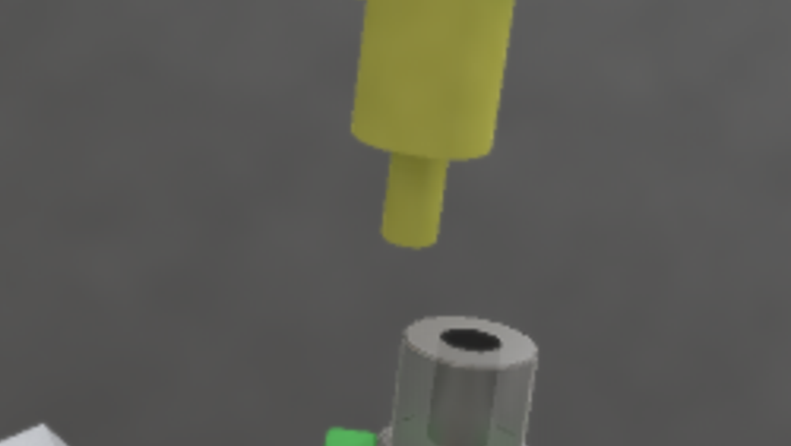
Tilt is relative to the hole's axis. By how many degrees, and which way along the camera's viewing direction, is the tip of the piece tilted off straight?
4° away from the camera
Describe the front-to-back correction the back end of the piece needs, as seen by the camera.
Leaning away from the camera
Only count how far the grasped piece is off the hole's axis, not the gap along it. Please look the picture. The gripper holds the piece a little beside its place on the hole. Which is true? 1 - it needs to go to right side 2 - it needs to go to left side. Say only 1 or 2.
1
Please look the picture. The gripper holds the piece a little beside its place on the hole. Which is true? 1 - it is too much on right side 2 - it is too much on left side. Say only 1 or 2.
2
